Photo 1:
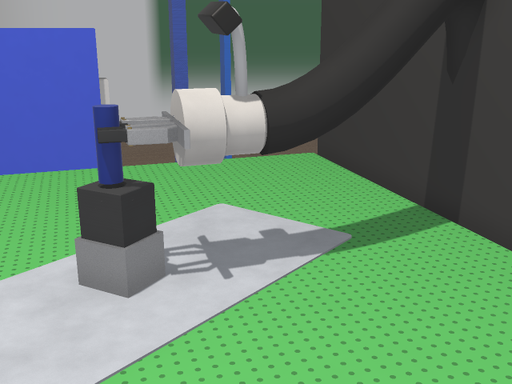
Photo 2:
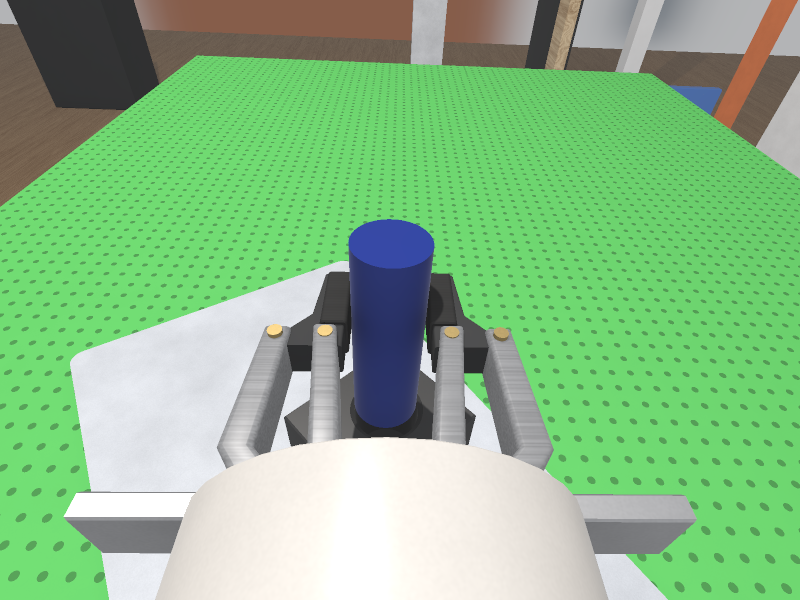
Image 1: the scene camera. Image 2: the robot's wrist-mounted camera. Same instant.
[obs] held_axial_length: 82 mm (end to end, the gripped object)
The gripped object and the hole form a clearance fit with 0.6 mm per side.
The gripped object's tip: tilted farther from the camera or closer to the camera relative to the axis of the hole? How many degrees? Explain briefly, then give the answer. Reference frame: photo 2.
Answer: If it were straight, the gripped object would be seen about 35° from end-on
It's seen about 35° from end-on
Its rear end leans 35 - 35 = 0°
Answer: 0 degrees

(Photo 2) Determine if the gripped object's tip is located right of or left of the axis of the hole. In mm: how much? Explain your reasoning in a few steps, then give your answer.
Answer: Tip at [385, 400], hole at [386, 408]
Gap along the axis ≈ 4.2 mm
Pushed straight in, it lands at [385, 406]
Its miss has a component of 1.4 px left
Scale that way ≈ 2.31 px/mm
Offset = 1.4 / 2.31 = 0.6 mm
Answer: left, 0.6 mm
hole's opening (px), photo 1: [112, 184]
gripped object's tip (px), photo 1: [111, 181]
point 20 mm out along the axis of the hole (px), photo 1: [111, 166]
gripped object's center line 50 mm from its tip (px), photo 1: [107, 135]
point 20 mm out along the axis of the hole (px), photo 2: [387, 379]
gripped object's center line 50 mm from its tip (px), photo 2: [388, 316]
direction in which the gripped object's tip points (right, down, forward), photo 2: [-0.04, 0.74, 0.67]
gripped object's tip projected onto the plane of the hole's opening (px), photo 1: [111, 185]
